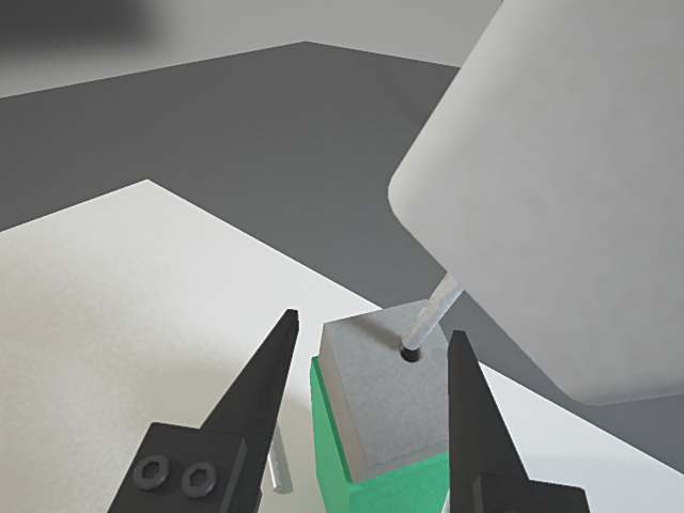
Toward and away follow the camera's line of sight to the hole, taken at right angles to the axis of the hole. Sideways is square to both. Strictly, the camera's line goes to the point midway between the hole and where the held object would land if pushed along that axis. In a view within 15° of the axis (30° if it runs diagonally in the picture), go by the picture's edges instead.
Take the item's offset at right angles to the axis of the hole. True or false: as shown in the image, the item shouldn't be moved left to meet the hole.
True

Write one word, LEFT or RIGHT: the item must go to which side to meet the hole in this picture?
RIGHT

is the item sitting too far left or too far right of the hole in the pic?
too far left

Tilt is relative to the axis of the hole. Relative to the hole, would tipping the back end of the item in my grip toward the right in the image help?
No

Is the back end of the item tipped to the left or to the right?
right

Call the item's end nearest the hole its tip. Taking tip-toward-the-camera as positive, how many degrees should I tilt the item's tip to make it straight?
-7 degrees

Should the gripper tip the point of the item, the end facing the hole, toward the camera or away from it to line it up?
Away from it
